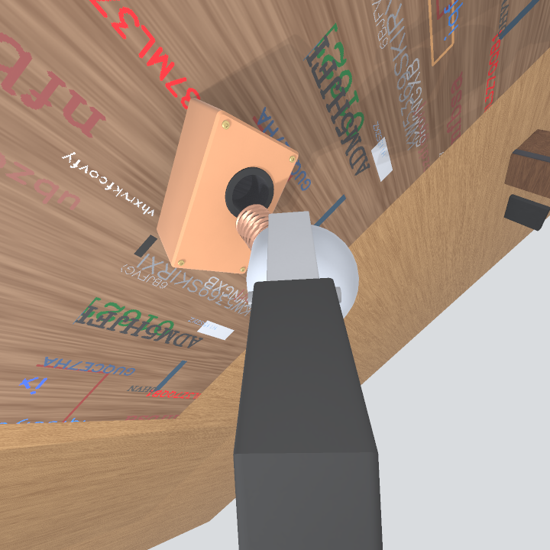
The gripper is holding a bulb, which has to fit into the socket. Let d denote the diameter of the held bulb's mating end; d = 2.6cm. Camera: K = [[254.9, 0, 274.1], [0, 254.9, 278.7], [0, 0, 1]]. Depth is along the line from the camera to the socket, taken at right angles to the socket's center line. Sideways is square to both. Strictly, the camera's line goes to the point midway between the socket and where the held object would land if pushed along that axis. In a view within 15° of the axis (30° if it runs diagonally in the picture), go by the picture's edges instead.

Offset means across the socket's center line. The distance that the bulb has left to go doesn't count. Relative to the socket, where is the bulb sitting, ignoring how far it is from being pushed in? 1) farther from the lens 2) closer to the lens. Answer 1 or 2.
1
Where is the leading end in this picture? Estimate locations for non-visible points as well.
(252, 220)
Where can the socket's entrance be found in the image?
(251, 195)
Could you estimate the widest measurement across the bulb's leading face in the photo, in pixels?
35
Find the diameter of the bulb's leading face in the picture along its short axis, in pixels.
26
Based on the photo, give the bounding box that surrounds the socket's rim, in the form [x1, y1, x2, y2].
[232, 174, 268, 214]
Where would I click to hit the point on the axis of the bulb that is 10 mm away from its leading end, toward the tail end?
(258, 228)
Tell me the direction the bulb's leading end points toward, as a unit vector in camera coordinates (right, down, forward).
[-0.50, -0.67, 0.56]
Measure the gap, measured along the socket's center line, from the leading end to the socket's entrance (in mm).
5.0
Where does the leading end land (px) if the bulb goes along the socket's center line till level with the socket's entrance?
(248, 217)
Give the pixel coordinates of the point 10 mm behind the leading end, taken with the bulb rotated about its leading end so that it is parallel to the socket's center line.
(258, 227)
